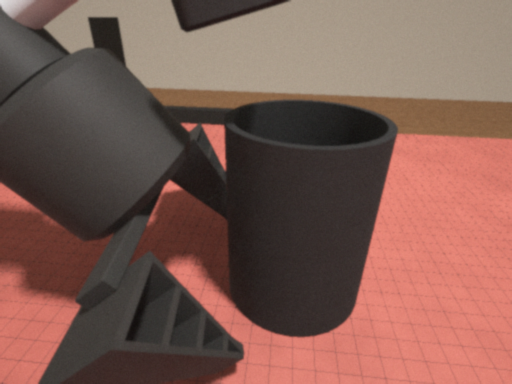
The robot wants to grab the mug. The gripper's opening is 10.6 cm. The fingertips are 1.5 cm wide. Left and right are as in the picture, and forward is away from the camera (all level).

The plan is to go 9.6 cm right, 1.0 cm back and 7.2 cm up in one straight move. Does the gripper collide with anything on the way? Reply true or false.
true
